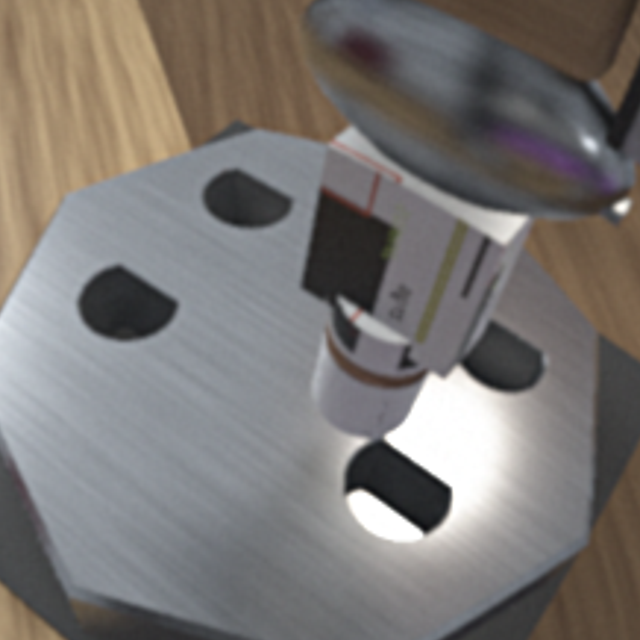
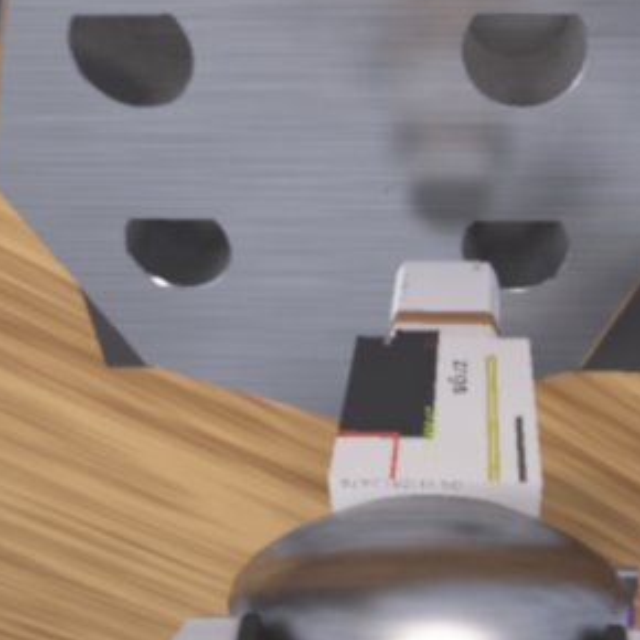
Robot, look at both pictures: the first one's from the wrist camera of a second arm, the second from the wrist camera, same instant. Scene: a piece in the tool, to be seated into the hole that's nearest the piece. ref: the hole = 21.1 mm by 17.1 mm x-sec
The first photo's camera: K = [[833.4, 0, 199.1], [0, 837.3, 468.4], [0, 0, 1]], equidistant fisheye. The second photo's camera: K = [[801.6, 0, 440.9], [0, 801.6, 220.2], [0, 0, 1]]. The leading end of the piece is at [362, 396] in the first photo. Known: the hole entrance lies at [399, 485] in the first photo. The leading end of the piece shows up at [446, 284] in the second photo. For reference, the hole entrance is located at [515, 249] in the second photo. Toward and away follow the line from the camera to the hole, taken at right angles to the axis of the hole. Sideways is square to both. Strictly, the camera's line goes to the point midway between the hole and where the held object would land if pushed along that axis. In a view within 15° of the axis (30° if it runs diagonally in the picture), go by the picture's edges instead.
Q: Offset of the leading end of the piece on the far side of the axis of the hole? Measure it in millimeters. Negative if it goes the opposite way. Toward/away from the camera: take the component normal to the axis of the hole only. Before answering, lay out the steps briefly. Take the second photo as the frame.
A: The second photo: leading end at [446, 284], hole at [515, 249]
The first photo: leading end at [362, 396], hole at [399, 485]
Let g be the gap along the axis, d the offset away from the second photo's camera, and s the offset to the right in the second photo
s ≈ -13.2 mm
In the second photo it looks 5.4 mm out along the axis: 0.59 g + 0.8 d + 0.06 s = 5.4
In the first photo it looks 11.1 mm out along the axis: 0.5 g - 0.86 d - 0.12 s = 11.1
Solving: g = 14.3 mm, d = -2.8 mm
Answer: -2.8
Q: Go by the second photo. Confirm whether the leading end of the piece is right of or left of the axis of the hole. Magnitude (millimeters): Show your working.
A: Leading end at [446, 284], hole at [515, 249]
Gap along the axis ≈ 14.3 mm
Pushed straight in, it lands at [448, 239]
Its miss has a component of 66.4 px left
Scale that way ≈ 5.04 px/mm
Offset = 66.4 / 5.04 = 13.2 mm
Answer: 13.2 mm left
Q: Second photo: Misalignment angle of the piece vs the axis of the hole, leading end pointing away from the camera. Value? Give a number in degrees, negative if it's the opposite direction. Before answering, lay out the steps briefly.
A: If it were straight, the piece would be seen about 39° from end-on
It's seen about 35° from end-on
Its tail end leans 39 - 35 = 4° towards the camera, so its leading end points away from the camera
Answer: 4
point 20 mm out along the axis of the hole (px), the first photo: [425, 431]
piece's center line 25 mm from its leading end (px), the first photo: [394, 301]
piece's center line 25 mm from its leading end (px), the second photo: [442, 376]
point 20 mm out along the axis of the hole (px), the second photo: [520, 315]
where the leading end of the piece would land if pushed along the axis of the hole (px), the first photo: [349, 437]
